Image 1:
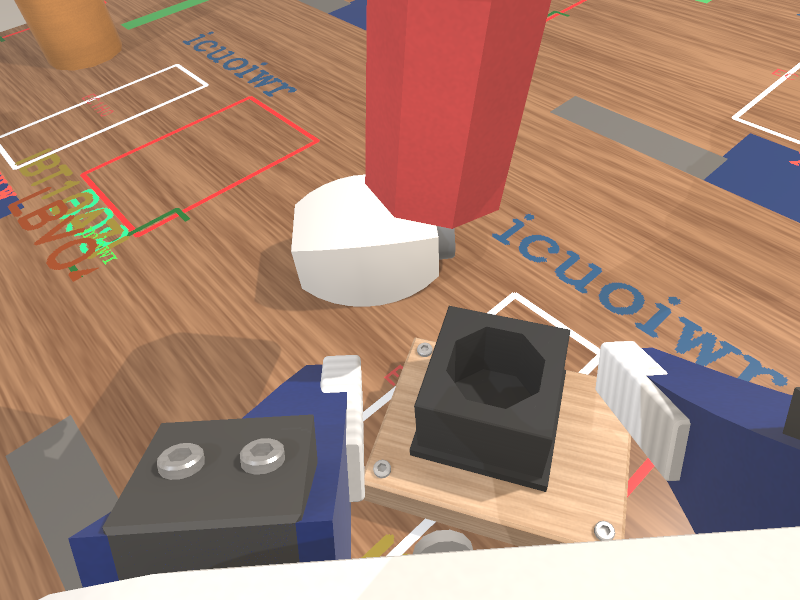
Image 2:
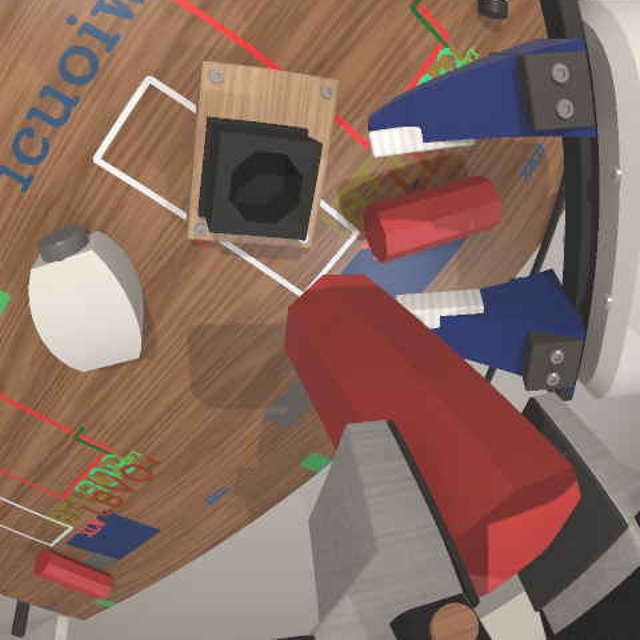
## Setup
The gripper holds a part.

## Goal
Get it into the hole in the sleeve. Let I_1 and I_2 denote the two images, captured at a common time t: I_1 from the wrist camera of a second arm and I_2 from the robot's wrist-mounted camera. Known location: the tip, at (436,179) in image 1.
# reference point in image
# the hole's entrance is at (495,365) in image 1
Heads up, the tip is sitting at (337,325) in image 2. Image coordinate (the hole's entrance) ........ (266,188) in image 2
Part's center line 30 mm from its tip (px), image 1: (456,23)
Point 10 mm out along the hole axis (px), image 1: (498,344)
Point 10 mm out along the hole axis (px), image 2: (273,196)
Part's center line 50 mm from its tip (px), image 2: (444,466)
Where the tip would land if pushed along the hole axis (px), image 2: (275,228)
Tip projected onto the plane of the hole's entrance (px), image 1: (440,369)

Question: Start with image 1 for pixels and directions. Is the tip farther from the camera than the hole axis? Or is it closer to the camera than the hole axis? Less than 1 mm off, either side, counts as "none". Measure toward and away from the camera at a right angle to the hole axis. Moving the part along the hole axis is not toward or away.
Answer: Closer

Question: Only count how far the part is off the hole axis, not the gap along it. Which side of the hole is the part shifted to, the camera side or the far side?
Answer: The camera side, 2.6 mm.

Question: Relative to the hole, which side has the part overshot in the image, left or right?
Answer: Left

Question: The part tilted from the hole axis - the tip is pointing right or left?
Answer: Left

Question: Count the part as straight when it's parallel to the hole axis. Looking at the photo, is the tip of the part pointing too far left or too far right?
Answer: It's pointing too far left.

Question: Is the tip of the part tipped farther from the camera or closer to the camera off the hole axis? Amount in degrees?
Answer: Farther, 1.2°

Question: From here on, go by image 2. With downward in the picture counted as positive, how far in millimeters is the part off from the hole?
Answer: +14.9 mm

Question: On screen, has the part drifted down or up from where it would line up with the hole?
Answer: Down
